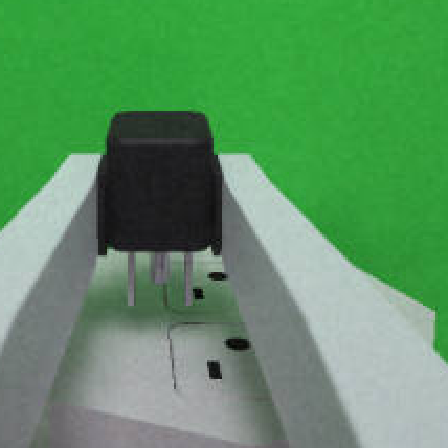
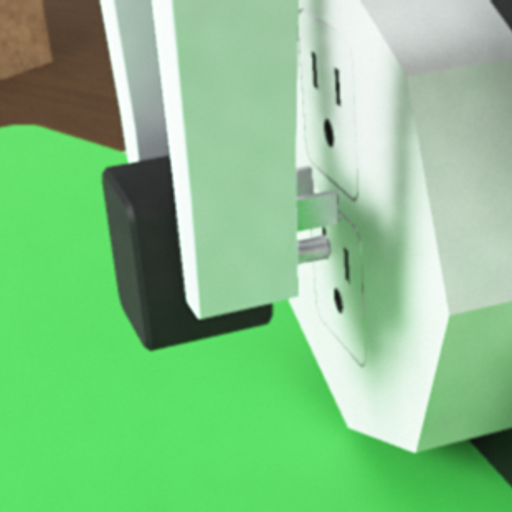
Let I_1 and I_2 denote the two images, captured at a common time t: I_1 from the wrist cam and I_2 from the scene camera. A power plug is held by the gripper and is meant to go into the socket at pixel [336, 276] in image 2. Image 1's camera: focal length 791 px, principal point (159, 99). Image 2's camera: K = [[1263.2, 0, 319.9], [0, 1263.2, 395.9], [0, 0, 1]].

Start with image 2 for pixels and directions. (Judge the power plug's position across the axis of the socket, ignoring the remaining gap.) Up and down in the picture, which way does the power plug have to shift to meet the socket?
Down
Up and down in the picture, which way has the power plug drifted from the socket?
Up
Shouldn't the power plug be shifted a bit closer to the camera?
No
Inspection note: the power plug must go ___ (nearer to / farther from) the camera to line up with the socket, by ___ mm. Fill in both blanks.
Farther from, 24 mm
